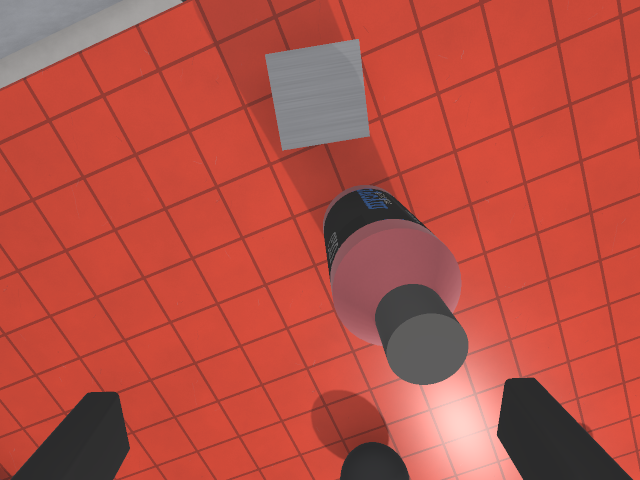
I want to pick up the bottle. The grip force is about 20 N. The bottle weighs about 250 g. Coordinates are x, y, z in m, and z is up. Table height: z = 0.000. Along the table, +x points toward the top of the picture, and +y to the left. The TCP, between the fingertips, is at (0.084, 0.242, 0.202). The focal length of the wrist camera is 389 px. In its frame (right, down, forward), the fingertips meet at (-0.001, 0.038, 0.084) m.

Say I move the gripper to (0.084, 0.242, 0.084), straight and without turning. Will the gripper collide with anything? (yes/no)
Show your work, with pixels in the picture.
Path of the gripper's tip: (314, 415) to (310, 243)
Height above the table: 0.202 m to 0.084 m
After 0.045 m, a finger hits the bottle at (435, 313).
Answer: yes

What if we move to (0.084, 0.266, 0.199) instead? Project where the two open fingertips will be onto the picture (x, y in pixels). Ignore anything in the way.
(17, 413) and (385, 401)
